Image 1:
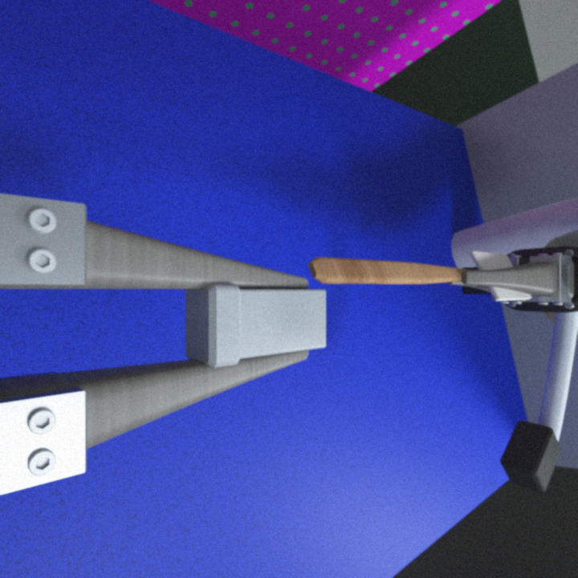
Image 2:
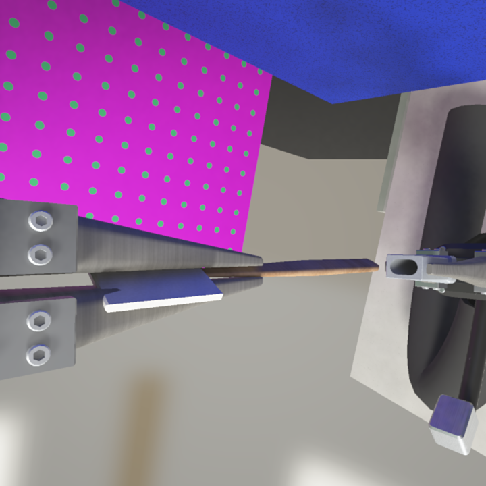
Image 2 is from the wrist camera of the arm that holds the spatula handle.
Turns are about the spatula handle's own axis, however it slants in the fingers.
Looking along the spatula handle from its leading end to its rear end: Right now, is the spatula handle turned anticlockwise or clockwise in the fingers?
Anticlockwise
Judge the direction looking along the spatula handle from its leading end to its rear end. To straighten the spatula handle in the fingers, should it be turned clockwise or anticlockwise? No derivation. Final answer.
Clockwise
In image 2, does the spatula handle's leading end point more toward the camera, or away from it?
Away
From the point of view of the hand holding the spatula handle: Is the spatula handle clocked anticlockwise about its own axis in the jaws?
No
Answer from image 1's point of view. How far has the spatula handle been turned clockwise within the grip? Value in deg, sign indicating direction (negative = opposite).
-29
